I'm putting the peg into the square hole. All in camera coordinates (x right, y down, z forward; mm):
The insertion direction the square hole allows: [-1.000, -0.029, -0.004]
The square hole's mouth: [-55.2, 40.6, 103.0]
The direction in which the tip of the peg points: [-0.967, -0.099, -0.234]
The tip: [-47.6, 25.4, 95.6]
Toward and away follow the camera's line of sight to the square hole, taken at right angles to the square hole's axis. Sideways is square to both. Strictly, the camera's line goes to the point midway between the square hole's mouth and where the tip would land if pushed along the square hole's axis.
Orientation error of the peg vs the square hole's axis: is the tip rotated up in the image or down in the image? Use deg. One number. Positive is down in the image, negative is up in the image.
0

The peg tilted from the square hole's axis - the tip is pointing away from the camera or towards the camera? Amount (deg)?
Towards, 14 degrees

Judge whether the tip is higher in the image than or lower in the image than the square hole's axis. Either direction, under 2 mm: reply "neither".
Higher

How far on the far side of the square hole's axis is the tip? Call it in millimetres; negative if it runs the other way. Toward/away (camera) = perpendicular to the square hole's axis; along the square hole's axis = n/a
-12
